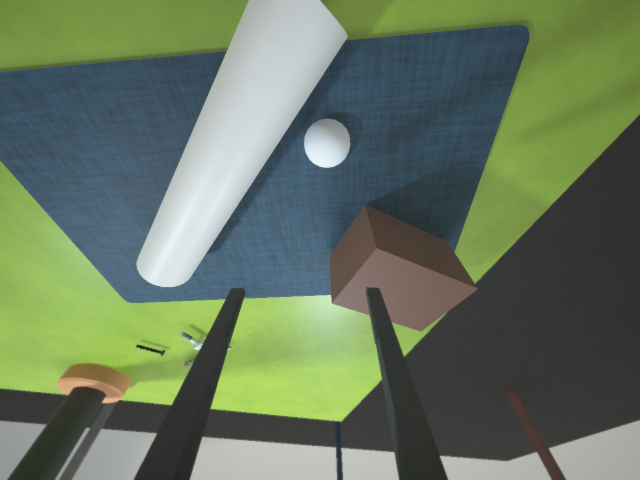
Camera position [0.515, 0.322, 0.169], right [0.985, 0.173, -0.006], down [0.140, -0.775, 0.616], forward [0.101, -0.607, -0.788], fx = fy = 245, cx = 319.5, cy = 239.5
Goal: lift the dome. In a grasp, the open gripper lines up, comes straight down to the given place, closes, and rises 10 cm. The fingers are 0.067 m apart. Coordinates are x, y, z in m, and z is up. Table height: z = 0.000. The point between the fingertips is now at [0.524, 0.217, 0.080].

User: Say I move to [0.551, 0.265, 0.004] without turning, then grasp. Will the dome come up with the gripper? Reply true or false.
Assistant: false

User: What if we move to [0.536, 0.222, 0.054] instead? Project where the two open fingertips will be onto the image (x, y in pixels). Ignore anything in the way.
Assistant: [274, 255] and [380, 255]

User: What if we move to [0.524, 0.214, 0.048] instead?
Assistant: [256, 255] and [357, 255]

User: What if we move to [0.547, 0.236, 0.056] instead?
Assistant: [294, 241] and [407, 241]

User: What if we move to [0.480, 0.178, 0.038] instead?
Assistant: [200, 274] and [287, 273]

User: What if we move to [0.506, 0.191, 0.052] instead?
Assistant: [228, 280] and [324, 279]

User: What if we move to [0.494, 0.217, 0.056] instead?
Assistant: [204, 254] and [313, 253]

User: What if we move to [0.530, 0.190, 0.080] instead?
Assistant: [255, 319] and [363, 319]

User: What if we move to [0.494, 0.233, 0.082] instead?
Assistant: [182, 264] and [317, 264]
